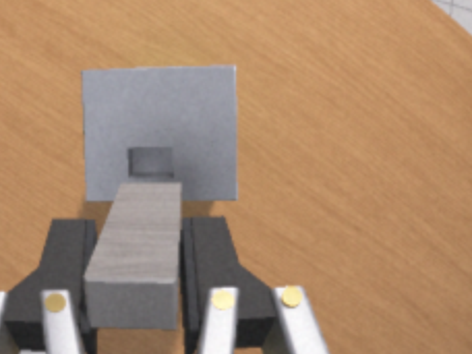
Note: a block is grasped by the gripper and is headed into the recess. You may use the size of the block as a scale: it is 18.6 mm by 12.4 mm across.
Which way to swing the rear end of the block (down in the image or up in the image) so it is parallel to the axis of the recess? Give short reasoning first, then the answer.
Tip at (151, 201)
50 mm back along its center line: (136, 277)
If it were straight, that would be at (133, 246)
The difference has a component of 31.3 px down in the image
At about 4.28 px/mm, that's 31.3 / 4.28 = 7.3 mm
Its rear end leans asin(7.3 / 50) = 8° that way, so its tip points up in the image
So: Up
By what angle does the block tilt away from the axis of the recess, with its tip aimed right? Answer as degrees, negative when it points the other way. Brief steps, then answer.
Tip at (151, 201)
50 mm back along its center line: (136, 277)
If it were straight, that would be at (133, 246)
The difference has a component of 2.6 px right
At about 4.5 px/mm, that's 2.6 / 4.5 = 0.6 mm
Its rear end leans asin(0.6 / 50) = 1° that way, so its tip points left
So: -1
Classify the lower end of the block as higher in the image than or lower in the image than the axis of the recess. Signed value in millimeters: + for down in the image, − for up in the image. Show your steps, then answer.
Tip at (151, 201), recess at (150, 162)
Gap along the axis ≈ 69.8 mm
Pushed straight in, it lands at (163, 170)
Its miss has a component of 7.8 px down in the image
Scale that way ≈ 2.22 px/mm
Offset = 7.8 / 2.22 = 3.5 mm
So: 3.5
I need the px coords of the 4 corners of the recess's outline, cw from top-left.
(127, 147), (172, 146), (173, 178), (128, 178)
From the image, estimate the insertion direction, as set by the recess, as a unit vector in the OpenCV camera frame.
[0.09, -0.13, 0.99]
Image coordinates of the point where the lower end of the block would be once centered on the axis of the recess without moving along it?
(132, 190)
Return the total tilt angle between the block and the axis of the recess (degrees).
8
